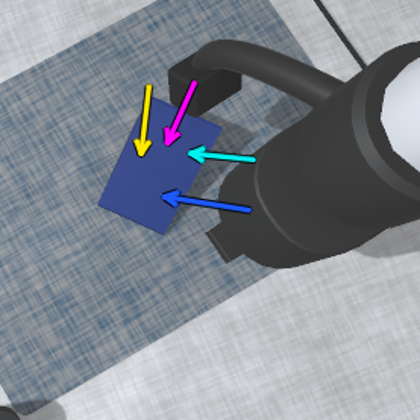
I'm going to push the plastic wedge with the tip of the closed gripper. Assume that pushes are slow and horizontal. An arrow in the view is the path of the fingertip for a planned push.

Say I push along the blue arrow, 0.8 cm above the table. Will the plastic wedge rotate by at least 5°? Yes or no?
Yes
